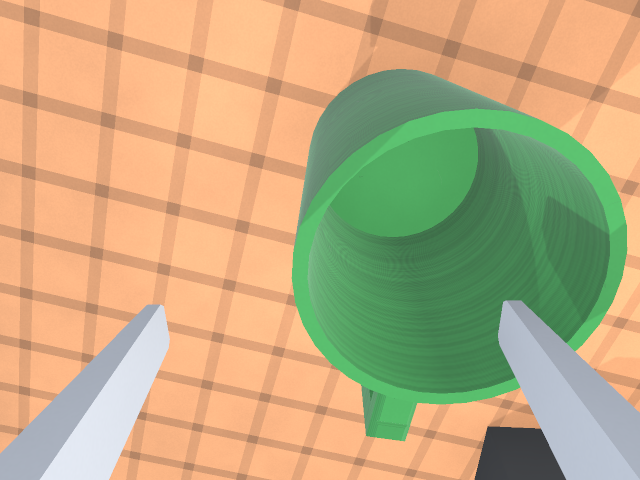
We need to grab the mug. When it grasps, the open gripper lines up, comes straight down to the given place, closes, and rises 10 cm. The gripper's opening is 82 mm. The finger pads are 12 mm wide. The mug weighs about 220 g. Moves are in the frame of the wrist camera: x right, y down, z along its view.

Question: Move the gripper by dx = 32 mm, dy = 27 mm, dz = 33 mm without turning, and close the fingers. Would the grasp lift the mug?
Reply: Yes.

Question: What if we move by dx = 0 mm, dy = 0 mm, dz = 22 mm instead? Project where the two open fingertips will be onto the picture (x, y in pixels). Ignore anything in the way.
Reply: [191, 309] and [471, 306]

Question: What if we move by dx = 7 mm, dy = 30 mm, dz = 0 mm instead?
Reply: [194, 445] and [528, 443]
